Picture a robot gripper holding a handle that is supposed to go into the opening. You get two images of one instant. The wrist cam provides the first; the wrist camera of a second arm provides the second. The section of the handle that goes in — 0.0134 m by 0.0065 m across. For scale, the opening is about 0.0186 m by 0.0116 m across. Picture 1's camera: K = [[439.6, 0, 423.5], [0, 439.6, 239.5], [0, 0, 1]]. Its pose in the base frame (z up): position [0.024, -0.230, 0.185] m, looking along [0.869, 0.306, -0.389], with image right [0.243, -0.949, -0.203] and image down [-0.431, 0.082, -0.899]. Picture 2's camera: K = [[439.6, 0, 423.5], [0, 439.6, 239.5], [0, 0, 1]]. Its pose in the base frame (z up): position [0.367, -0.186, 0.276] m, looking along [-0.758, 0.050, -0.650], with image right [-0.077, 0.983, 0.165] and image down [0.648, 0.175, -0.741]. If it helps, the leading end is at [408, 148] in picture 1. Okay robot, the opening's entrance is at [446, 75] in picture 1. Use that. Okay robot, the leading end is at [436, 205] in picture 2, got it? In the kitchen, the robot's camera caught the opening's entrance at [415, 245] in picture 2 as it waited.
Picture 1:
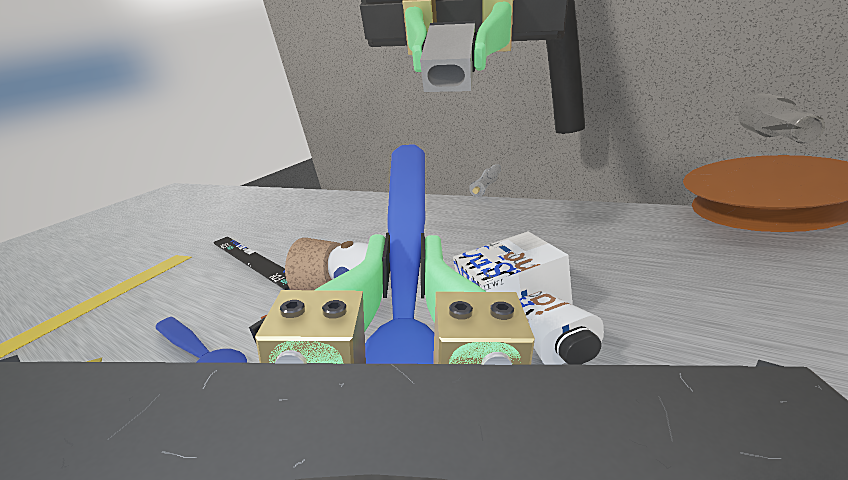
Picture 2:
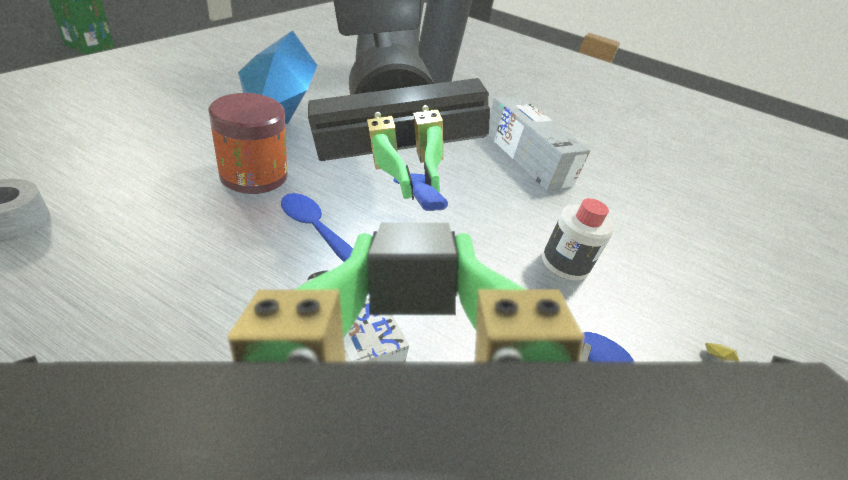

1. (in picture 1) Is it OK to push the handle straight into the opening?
Not yet. Swing the handle's back end 8° to the left, pivoting on its leading end. Roll it 2° anticlockwise, as seen from its back end. Shift the handle 9.5 mm to the right. Then guide it straight in.

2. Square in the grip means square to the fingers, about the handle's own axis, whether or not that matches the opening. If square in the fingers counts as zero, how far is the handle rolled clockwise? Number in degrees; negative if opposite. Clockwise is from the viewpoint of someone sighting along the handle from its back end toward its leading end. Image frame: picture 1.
-5

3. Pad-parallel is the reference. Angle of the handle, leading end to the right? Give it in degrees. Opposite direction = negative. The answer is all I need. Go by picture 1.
0
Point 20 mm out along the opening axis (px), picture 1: [441, 99]
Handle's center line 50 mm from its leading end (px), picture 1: [405, 244]
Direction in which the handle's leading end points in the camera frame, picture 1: [0.00, -0.77, 0.63]
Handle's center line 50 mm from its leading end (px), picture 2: [422, 190]
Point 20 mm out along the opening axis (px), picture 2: [416, 231]
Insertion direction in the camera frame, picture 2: [0.00, 0.28, -0.96]
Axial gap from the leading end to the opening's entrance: 59.1 mm
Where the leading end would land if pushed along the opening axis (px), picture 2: [440, 239]
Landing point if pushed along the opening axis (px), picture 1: [427, 71]
